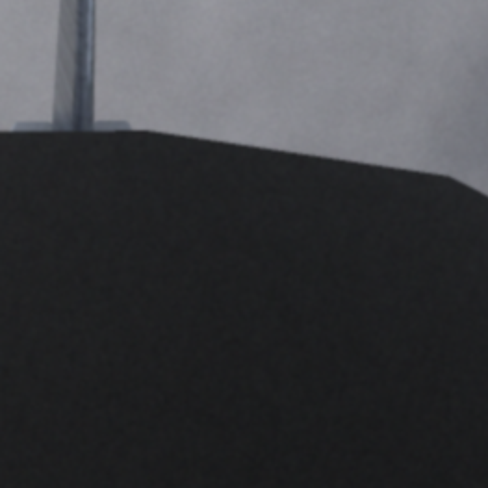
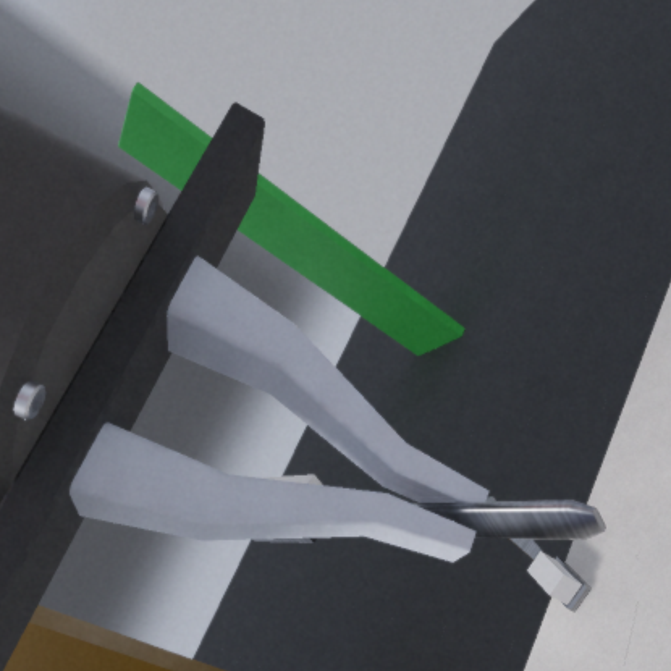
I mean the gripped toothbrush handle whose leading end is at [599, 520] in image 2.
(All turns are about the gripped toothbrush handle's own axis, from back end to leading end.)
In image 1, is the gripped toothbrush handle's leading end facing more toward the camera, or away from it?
Away

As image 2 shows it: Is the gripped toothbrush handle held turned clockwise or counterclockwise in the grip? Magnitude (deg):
17 degrees clockwise
